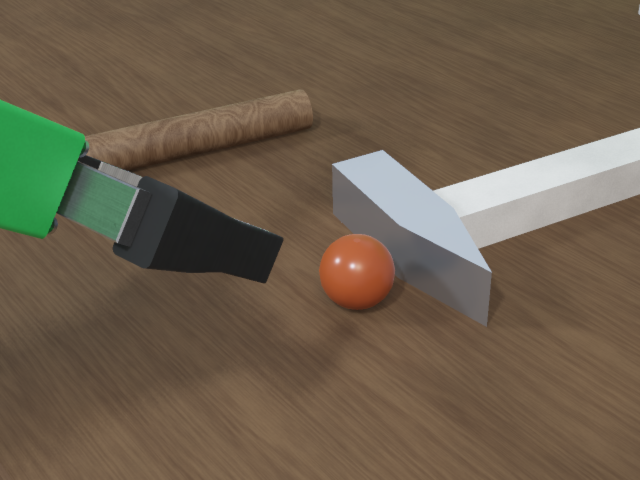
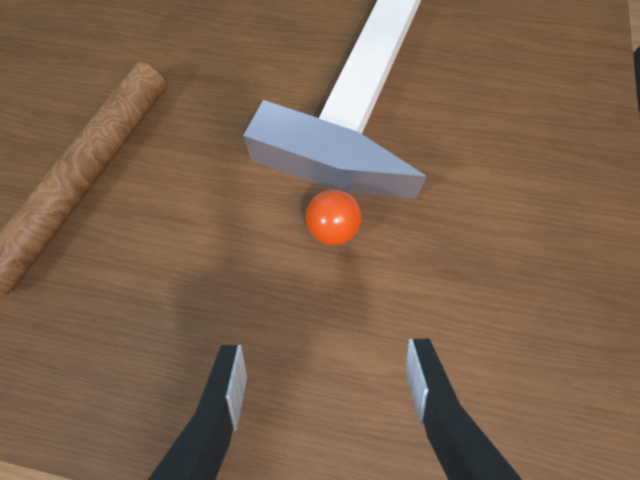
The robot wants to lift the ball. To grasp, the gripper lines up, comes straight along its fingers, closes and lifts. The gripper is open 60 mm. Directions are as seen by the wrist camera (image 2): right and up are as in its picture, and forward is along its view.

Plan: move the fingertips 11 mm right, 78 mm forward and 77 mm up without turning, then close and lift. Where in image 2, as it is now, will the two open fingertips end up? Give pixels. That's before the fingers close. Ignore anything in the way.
(289, 182) and (394, 179)

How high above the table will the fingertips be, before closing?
37 mm

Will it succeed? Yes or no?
No

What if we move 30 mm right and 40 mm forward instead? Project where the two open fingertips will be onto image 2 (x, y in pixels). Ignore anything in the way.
(324, 334) and (451, 330)

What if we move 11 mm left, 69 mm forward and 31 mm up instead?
(248, 265) and (358, 261)

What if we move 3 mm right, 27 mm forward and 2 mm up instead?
(263, 338) and (400, 333)

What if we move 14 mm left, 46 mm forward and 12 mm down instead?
(233, 356) and (357, 352)

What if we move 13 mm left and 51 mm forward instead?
(237, 329) and (357, 325)

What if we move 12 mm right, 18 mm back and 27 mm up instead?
(270, 294) and (458, 288)

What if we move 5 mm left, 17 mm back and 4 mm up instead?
(218, 365) and (403, 359)

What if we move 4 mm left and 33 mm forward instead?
(250, 338) and (383, 334)
